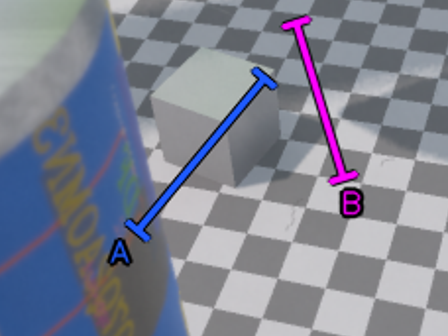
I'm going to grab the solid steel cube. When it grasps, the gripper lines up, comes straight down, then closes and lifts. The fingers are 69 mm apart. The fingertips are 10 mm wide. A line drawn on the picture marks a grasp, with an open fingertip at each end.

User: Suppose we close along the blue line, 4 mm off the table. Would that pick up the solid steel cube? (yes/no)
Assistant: yes
